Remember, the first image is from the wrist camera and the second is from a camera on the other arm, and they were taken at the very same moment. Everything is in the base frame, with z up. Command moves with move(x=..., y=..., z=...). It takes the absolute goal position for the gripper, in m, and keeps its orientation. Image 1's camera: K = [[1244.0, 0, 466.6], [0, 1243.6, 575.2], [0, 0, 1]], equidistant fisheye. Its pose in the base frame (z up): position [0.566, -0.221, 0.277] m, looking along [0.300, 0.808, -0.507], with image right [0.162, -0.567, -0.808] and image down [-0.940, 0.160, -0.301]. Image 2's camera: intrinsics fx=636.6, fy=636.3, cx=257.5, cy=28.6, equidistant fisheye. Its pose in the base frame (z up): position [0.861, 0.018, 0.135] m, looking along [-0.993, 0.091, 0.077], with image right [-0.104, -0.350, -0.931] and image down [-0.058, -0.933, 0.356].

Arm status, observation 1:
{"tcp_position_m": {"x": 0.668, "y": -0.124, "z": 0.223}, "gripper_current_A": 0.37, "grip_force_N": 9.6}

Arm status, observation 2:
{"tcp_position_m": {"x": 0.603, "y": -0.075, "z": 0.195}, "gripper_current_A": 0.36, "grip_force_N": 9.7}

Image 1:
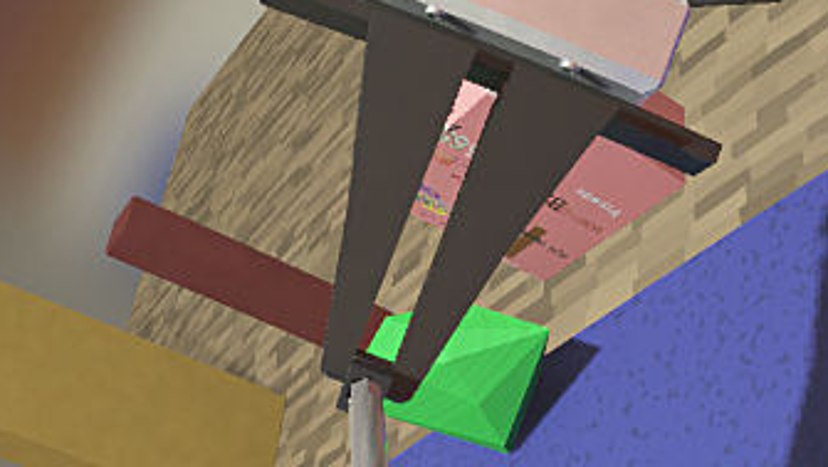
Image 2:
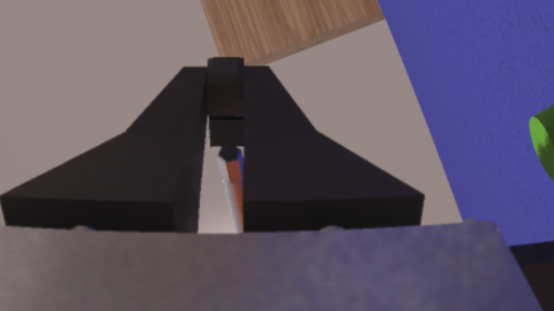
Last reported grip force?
9.7 N

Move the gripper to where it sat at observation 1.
move(x=0.668, y=-0.124, z=0.223)

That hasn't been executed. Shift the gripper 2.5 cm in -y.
move(x=0.603, y=-0.100, z=0.195)
